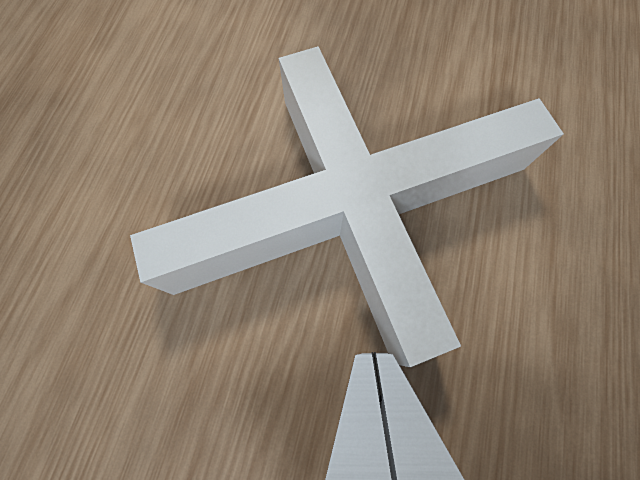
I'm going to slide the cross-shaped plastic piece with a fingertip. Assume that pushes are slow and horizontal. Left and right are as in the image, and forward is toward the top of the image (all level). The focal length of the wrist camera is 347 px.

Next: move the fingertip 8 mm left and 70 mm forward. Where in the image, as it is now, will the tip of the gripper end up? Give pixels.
(345, 178)

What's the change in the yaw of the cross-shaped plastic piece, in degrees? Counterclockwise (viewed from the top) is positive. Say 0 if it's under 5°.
0
